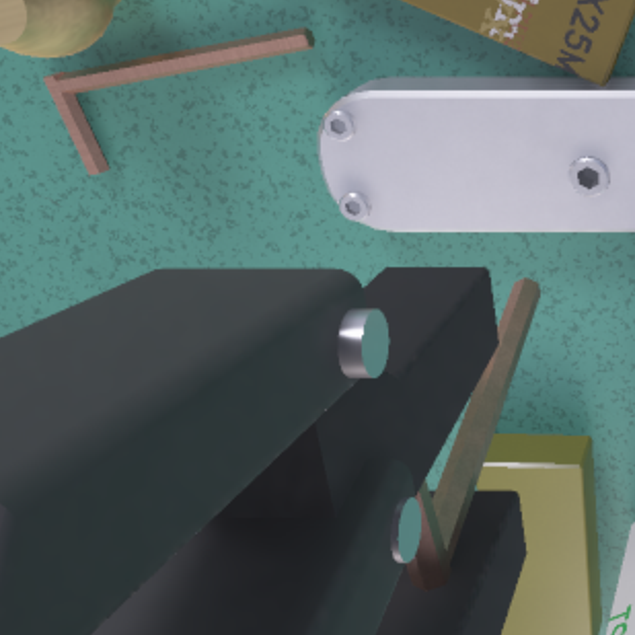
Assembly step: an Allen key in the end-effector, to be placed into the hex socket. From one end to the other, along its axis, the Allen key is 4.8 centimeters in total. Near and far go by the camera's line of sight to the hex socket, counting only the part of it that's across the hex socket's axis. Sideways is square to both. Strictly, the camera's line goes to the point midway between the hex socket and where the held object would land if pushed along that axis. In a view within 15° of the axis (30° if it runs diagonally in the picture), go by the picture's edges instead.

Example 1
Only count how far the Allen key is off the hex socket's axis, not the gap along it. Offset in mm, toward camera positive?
1.1 mm

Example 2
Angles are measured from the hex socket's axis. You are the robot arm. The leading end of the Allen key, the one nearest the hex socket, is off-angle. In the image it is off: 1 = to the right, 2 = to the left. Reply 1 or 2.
2

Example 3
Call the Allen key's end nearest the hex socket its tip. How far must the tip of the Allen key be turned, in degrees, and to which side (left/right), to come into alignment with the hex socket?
5 degrees, right

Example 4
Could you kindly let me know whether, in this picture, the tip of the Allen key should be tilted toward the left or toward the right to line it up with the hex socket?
The tip should be tilted toward the right.

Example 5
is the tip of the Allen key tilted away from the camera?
no
